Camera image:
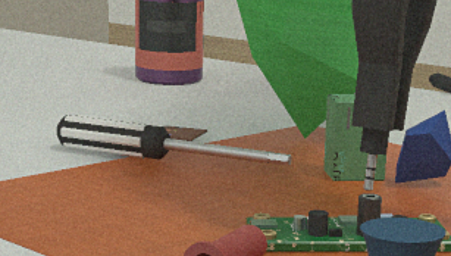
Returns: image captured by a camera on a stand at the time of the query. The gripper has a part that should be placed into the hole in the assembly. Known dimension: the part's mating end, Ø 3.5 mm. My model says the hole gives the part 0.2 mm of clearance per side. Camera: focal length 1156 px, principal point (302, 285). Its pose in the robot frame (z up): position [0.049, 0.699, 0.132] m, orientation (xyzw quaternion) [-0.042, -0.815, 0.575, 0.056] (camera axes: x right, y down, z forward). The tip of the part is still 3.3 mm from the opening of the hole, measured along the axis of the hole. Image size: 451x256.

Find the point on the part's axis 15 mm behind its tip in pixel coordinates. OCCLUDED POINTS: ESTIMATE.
(373, 150)

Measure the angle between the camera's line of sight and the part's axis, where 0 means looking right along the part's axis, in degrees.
85

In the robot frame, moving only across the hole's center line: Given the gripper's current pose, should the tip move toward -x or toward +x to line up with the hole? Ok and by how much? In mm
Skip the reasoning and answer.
1.9 mm -x

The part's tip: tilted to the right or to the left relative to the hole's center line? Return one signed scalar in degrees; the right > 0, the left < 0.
-4

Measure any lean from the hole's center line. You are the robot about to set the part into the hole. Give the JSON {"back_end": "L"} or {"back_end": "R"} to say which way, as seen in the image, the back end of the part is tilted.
{"back_end": "R"}

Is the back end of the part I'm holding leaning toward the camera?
No.

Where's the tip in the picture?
(367, 190)

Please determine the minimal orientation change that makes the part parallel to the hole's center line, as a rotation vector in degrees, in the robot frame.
[-8, 6, 0]

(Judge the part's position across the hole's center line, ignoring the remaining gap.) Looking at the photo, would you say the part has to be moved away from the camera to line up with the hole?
Yes

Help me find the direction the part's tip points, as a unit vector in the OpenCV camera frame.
[-0.13, 0.98, 0.18]

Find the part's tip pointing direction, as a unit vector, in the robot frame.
[0.10, 0.14, -0.98]

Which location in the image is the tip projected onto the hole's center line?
(370, 187)

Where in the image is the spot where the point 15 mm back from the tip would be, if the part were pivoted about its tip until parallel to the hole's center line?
(370, 150)

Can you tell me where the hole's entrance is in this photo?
(370, 196)
